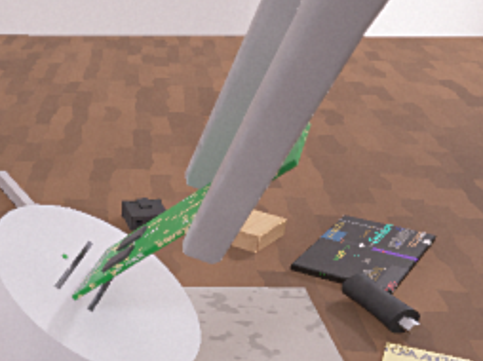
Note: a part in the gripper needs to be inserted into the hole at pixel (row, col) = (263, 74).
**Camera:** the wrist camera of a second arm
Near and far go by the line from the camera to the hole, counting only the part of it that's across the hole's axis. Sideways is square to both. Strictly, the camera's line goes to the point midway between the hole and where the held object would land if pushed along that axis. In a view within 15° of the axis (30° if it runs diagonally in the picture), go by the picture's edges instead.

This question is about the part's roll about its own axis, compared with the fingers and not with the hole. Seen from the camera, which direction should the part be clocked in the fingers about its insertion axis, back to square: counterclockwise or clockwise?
counterclockwise
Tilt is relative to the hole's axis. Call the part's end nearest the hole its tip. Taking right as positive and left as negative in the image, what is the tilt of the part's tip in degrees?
-21°
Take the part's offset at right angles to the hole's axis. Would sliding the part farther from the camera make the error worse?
No
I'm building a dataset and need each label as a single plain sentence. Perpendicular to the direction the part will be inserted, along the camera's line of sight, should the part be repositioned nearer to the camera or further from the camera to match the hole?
It should be repositioned further from the camera.
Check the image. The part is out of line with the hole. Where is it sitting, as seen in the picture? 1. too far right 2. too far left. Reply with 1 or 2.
1
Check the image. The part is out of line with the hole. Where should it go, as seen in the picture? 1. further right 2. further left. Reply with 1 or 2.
2
